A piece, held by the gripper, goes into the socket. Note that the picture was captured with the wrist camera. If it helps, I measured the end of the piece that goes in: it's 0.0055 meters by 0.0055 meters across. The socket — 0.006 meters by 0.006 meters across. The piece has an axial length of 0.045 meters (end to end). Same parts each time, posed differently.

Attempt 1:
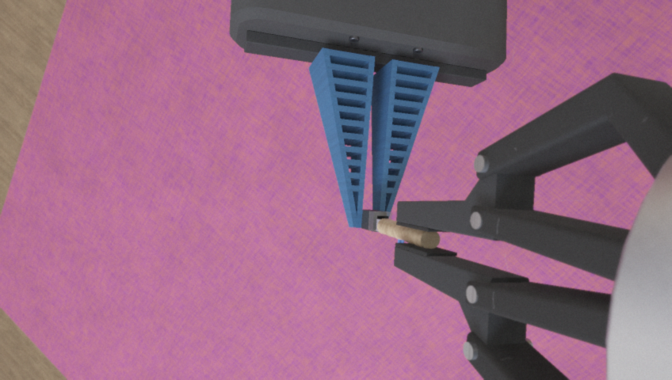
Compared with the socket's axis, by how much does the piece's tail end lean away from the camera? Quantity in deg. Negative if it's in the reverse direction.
0
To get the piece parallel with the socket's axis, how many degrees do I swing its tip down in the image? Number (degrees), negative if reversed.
1
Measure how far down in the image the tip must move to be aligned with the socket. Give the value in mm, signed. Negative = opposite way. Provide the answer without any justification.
-1.5
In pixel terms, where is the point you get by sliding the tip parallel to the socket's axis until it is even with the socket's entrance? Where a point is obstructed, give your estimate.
[380, 224]
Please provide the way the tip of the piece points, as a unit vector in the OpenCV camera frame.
[-0.31, -0.05, 0.95]
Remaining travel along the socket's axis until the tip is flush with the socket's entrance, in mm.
2.1 mm

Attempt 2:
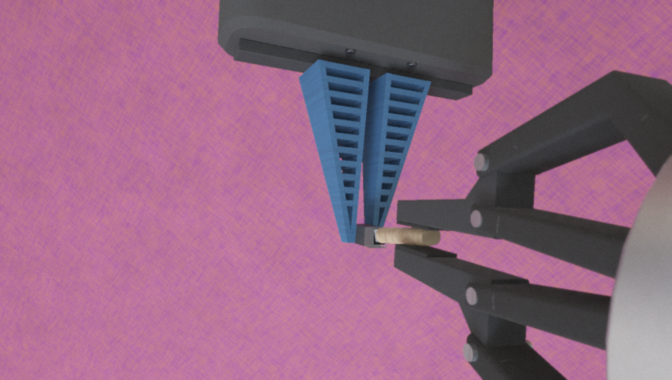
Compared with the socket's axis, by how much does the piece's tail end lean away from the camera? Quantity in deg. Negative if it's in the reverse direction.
-6
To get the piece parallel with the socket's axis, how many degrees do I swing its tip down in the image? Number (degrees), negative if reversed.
-5
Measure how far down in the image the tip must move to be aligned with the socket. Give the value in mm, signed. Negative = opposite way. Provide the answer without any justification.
1.6
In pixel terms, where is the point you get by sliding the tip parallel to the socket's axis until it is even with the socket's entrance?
[379, 234]
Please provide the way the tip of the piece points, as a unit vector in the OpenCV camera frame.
[-0.33, 0.08, 0.94]
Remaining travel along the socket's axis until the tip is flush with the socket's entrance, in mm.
0.7 mm

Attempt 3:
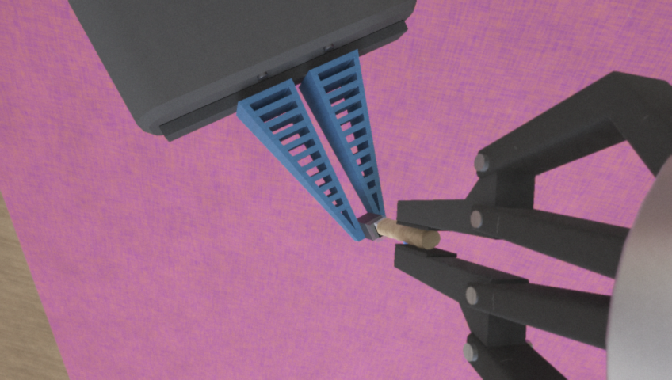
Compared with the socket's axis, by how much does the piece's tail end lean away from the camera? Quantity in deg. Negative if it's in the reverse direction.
1
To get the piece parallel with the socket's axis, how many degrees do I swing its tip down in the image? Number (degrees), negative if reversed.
1
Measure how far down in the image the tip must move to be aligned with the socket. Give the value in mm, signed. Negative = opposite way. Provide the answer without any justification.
1.6
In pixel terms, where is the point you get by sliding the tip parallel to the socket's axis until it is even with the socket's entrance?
[380, 225]
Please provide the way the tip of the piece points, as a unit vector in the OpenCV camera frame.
[-0.32, -0.04, 0.95]
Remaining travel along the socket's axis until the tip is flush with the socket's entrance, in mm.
0.8 mm
